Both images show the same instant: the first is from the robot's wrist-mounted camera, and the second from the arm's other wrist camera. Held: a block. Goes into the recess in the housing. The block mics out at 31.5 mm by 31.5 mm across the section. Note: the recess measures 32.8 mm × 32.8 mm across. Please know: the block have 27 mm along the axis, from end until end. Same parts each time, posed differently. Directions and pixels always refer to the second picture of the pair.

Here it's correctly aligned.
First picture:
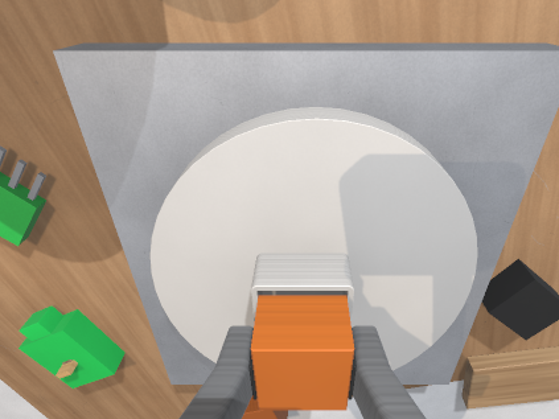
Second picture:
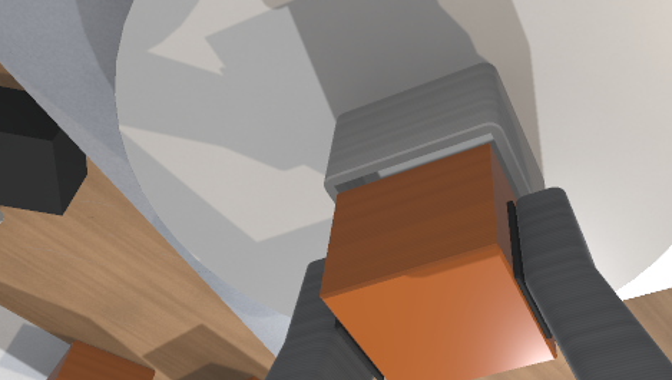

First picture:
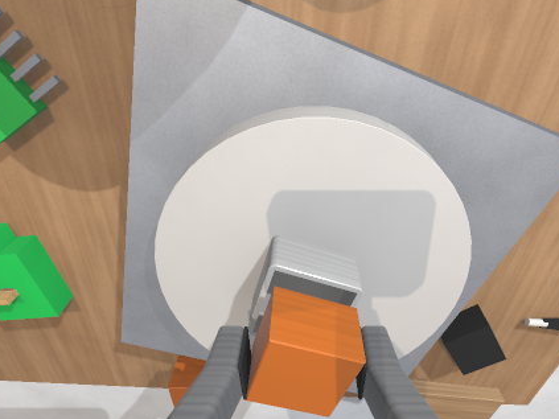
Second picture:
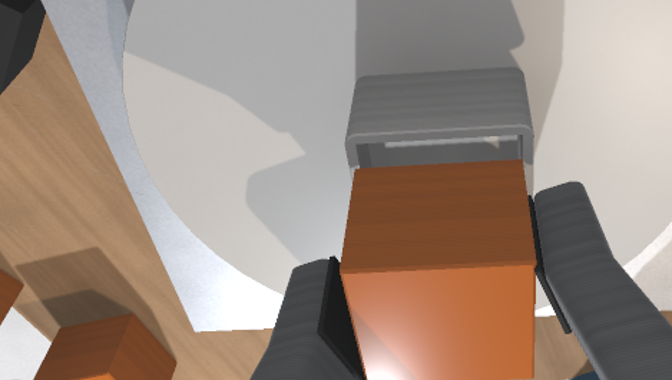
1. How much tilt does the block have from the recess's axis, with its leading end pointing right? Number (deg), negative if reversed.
0.0

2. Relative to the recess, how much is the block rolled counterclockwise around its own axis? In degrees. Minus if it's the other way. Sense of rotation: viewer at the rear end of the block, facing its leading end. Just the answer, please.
0.0

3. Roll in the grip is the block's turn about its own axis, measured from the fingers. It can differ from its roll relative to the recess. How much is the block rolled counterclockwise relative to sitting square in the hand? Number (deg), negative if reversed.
-18.9

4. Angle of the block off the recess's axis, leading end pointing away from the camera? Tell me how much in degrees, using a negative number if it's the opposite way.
0.0

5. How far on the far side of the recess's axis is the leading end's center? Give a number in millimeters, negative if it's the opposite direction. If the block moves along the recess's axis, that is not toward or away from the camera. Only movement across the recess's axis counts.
-0.6
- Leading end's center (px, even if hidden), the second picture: (444, 223)
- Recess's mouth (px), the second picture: (444, 202)
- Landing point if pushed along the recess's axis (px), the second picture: (444, 200)

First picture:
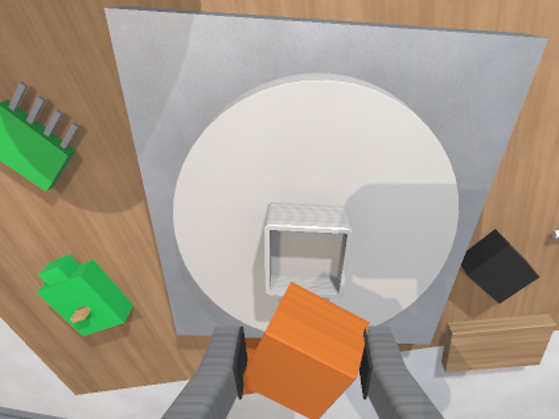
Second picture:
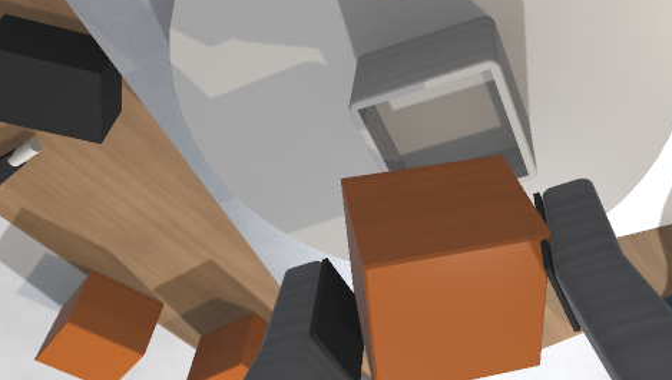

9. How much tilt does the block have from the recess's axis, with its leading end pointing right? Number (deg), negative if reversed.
-14.3

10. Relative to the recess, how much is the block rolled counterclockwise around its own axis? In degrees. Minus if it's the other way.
-19.7

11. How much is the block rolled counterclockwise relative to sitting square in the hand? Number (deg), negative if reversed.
-22.7

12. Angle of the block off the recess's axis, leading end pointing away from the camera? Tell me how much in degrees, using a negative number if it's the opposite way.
6.8

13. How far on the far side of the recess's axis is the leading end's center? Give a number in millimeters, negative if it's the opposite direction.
-3.9
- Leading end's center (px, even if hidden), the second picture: (424, 230)
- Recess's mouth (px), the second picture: (446, 143)
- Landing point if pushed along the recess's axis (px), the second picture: (427, 130)

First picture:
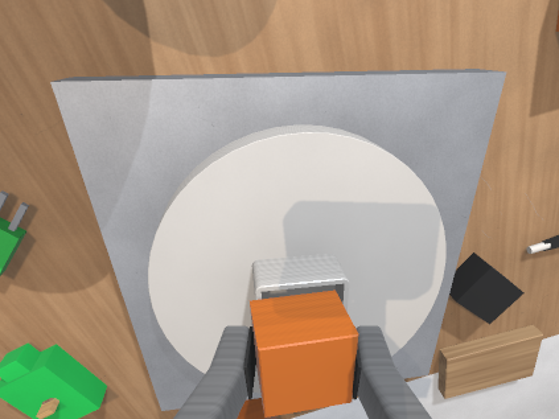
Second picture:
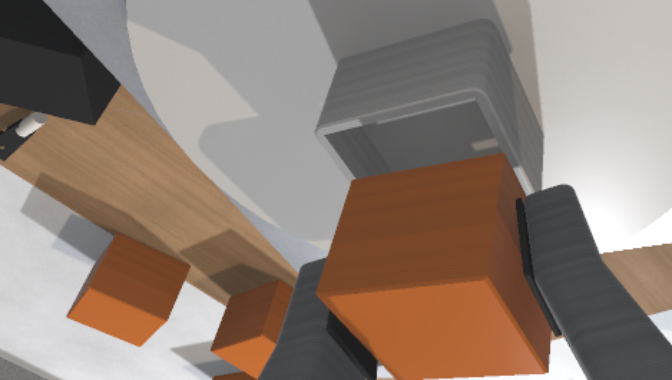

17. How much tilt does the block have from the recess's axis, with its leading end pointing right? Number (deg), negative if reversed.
2.0

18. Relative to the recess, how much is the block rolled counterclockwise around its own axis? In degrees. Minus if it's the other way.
0.0

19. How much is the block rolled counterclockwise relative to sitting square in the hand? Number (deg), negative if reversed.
0.5

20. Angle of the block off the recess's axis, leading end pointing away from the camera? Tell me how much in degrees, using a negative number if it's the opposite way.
-1.3

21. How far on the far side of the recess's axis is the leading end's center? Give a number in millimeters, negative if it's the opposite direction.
1.0
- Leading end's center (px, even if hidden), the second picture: (457, 216)
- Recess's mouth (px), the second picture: (430, 173)
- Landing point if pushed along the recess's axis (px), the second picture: (462, 181)

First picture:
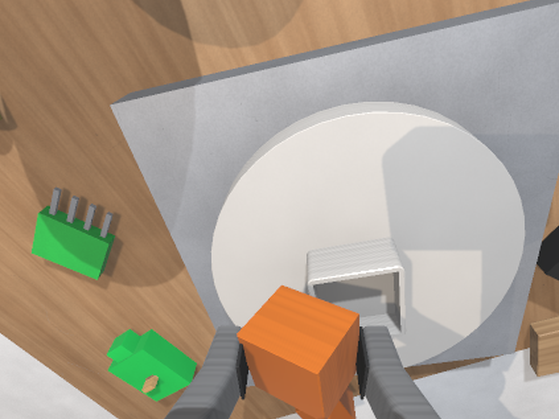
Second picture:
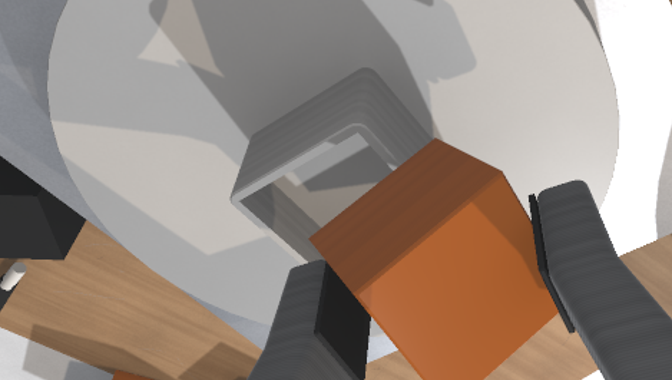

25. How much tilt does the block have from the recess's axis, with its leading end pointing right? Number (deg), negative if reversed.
-22.6

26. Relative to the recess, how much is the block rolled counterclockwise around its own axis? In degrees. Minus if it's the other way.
-6.8

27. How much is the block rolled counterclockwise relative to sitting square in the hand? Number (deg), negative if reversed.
7.0

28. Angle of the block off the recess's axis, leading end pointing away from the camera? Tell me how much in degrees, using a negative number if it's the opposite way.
25.6

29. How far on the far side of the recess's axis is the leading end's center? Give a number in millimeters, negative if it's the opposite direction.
-6.0
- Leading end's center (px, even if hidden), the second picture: (412, 243)
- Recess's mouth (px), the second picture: (345, 216)
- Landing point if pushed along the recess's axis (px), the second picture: (414, 203)

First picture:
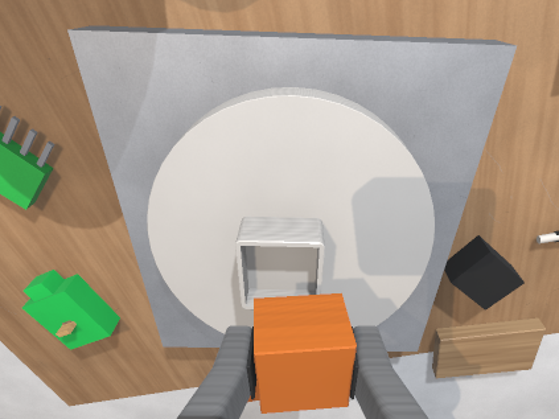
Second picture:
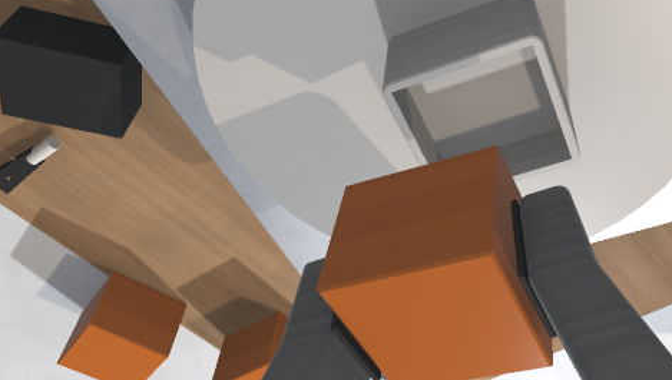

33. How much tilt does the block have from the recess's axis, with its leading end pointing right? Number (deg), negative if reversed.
5.3

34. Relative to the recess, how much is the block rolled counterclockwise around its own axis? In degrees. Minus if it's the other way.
1.6

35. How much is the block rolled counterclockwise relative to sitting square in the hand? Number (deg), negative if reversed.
0.0

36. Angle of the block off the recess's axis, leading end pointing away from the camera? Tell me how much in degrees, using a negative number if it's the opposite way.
-1.5

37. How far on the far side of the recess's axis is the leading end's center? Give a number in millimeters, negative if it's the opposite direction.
1.7
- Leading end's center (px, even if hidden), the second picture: (451, 221)
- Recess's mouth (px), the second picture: (484, 126)
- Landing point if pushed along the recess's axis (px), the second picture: (450, 134)
